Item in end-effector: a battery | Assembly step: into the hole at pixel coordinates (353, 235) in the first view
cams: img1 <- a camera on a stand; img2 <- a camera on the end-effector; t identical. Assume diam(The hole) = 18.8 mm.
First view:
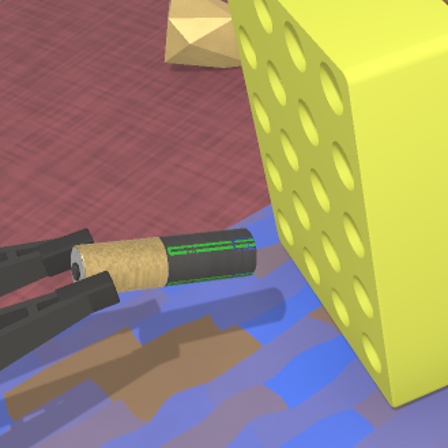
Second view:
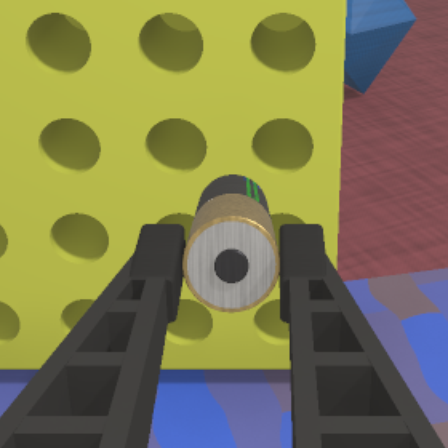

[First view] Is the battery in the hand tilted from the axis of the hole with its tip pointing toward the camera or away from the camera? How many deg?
away, 15°
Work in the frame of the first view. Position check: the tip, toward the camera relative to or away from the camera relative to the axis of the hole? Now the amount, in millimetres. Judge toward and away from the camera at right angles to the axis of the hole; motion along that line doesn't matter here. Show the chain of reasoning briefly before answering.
The first view: tip at (247, 252), hole at (353, 235)
The second view: tip at (232, 208), hole at (282, 146)
Let g be the gap along the axis, d the offset away from the first view's camera, and s the offset downward in the first view
s ≈ -8.5 mm
In the first view it looks 39.8 mm out along the axis: 0.97 g + 0.25 d = 39.8
In the second view it looks -13.4 mm across the axis (right is positive): -0.78 d + 0.63 s = -13.4
Solving: g = 38.4 mm, d = 10.3 mm
=> away, 10.3 mm
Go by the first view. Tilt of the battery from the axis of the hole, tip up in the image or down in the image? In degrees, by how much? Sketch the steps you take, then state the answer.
Tip at (247, 252)
50 mm back along its center line: (119, 266)
If it were straight, that would be at (122, 299)
The difference has a component of 31.4 px up in the image
At about 2.78 px/mm, that's 31.4 / 2.78 = 11.3 mm
Its back end leans asin(11.3 / 50) = 13° that way, so its tip points down in the image
=> down, 13°
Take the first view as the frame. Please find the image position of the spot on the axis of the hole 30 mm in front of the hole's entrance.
(280, 263)
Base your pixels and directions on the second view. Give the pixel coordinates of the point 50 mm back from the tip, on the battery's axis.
(231, 248)
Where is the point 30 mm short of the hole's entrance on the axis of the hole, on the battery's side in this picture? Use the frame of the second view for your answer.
(283, 192)
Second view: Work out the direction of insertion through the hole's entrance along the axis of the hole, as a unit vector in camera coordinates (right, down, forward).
[0.00, -0.41, 0.91]
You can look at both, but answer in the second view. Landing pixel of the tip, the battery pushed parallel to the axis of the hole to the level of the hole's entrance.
(238, 147)
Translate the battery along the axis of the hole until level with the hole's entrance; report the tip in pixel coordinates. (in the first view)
(339, 216)
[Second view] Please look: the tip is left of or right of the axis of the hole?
left
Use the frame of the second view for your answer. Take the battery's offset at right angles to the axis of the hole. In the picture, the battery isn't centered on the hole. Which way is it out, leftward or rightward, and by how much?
Leftward, 13.4 mm
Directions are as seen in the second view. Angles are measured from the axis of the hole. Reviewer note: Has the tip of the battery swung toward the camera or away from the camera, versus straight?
The tip has swung 20° away from the camera.
